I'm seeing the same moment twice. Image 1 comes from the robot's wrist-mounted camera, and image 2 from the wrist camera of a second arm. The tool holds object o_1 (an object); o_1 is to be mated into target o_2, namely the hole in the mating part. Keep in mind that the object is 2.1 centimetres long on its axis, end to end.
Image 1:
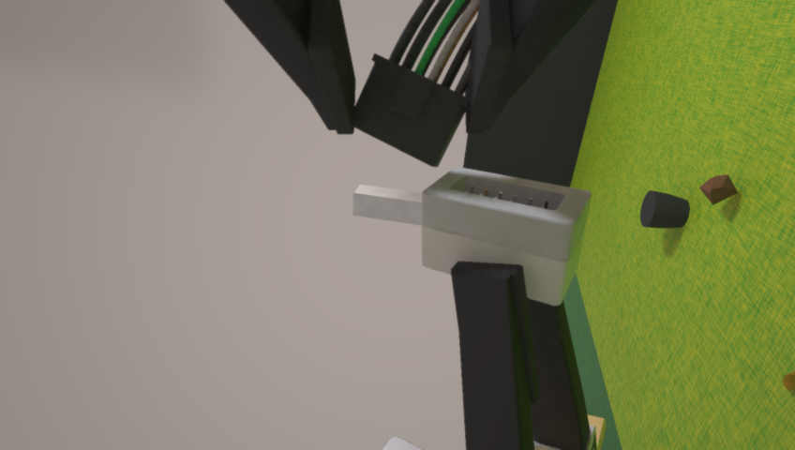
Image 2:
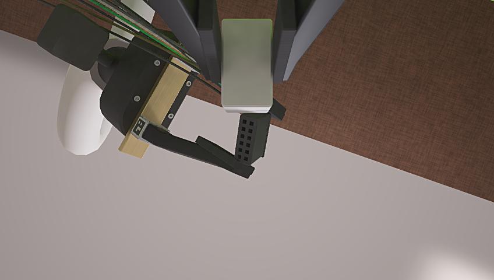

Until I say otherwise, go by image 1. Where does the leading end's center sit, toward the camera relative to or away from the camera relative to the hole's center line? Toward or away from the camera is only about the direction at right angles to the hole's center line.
away
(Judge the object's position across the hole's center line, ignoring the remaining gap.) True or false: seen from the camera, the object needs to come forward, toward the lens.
True
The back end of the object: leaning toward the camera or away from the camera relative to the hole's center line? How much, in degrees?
away, 17.6 degrees
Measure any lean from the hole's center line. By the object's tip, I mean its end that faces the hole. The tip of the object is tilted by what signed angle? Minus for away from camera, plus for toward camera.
+17.6°
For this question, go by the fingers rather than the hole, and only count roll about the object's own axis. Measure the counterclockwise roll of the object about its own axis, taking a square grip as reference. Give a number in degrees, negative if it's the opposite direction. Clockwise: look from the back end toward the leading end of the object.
-12.3
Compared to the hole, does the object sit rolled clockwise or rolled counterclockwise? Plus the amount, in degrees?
counterclockwise, 13.1 degrees
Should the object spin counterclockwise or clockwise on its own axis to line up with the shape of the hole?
clockwise
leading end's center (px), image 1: [393, 146]
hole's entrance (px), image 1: [506, 191]
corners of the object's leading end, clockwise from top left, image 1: [346, 123], [357, 126], [438, 167], [432, 167]
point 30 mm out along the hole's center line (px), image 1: [518, 76]
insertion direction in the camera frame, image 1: [0.01, 0.89, 0.46]
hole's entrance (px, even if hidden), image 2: [246, 75]
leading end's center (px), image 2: [245, 140]
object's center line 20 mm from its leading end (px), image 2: [259, 132]
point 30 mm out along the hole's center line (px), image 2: [246, 86]
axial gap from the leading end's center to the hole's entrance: 7.6 mm
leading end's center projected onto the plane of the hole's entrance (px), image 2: [245, 140]
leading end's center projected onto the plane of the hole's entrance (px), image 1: [393, 170]
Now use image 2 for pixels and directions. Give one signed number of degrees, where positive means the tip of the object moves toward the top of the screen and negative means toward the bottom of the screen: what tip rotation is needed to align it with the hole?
15.5
